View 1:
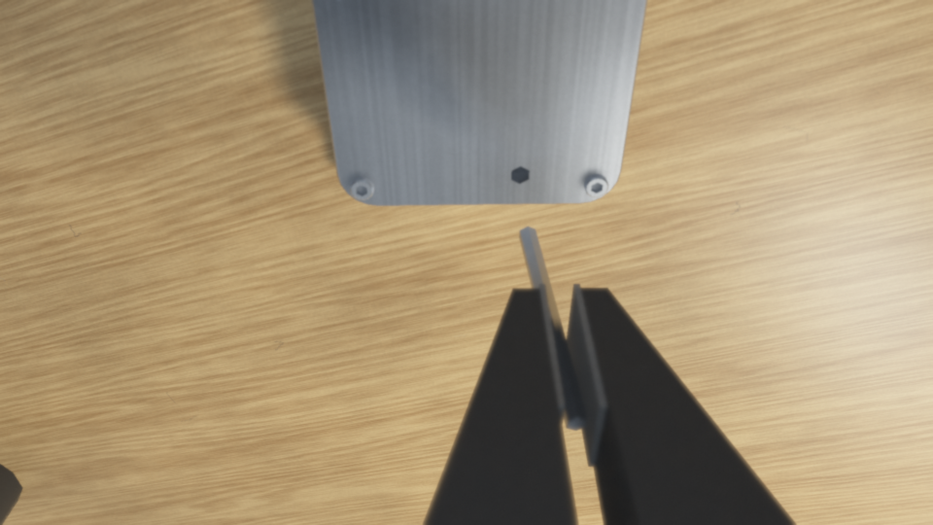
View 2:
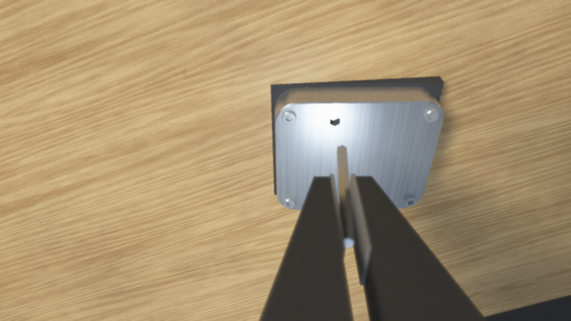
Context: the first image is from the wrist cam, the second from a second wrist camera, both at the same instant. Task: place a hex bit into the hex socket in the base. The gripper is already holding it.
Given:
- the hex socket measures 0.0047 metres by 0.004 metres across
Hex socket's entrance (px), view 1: (520, 175)
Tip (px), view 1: (527, 232)
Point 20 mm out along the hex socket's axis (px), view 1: (527, 226)
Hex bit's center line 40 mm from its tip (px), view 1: (570, 397)
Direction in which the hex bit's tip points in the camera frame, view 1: [-0.11, -0.69, 0.72]
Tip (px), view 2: (341, 149)
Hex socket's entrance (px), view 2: (335, 121)
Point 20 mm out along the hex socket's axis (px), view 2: (341, 153)
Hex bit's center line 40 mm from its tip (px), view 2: (346, 229)
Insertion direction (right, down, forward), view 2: [-0.01, -0.62, 0.79]
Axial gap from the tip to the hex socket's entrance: 19.7 mm
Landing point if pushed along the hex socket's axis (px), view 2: (335, 117)
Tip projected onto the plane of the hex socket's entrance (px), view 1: (519, 181)
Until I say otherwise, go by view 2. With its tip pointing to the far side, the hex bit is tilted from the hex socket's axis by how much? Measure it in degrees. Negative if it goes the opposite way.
+7
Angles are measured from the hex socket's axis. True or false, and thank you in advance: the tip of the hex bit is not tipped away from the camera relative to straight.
False
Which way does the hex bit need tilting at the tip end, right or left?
Left
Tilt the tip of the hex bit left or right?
Left
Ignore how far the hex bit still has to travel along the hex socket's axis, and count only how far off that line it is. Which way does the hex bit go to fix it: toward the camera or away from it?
Away from the camera, 1.7 mm.
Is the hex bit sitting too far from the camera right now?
No
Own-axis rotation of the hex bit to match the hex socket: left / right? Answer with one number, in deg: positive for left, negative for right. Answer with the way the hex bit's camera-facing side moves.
+1
